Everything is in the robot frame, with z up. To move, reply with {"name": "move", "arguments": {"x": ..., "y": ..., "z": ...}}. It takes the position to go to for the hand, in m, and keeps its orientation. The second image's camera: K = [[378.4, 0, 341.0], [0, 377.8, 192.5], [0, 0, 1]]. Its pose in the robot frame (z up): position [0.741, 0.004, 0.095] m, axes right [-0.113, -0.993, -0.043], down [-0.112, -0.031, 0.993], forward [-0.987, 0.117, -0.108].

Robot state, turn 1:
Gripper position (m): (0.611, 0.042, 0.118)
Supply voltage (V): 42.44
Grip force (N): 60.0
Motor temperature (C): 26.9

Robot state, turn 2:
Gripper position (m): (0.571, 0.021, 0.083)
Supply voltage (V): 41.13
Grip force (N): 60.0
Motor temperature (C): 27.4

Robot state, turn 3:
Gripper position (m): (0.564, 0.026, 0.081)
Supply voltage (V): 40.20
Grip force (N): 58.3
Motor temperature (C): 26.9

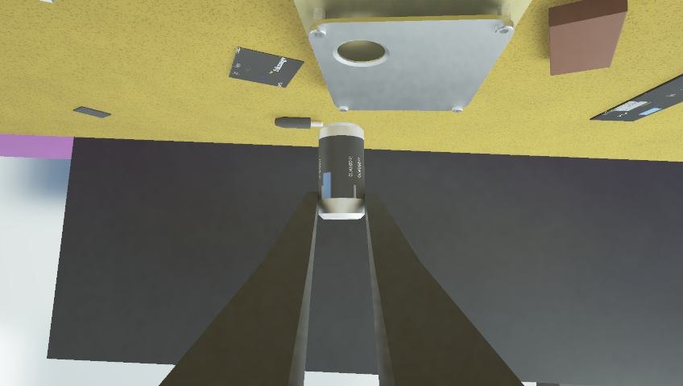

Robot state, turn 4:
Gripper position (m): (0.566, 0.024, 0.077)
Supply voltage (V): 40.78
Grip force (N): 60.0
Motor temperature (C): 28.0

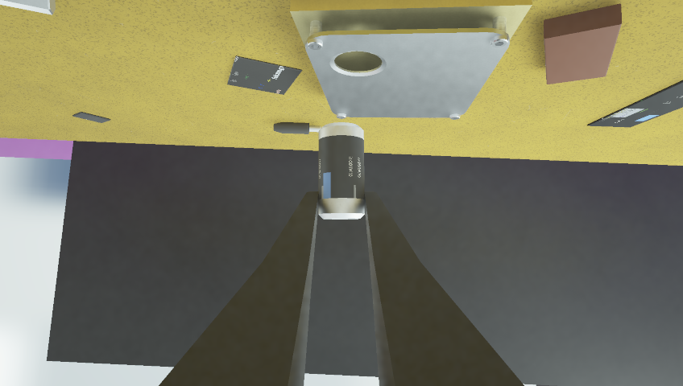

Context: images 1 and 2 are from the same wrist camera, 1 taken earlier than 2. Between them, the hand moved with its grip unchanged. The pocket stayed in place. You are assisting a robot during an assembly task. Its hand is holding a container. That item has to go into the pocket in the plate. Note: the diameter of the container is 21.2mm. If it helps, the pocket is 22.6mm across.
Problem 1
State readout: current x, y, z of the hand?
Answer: (0.566, 0.024, 0.077)
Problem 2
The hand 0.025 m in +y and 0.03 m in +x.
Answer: {"name": "move", "arguments": {"x": 0.596, "y": 0.049, "z": 0.077}}
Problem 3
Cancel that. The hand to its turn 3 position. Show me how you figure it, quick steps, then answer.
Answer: Now at (0.566, 0.024, 0.077)
Move by (-0.002, 0.002, 0.004)
x: 0.566 - 0.002 = 0.564
y: 0.024 + 0.002 = 0.026
z: 0.077 + 0.004 = 0.081
Final answer: {"name": "move", "arguments": {"x": 0.564, "y": 0.026, "z": 0.081}}
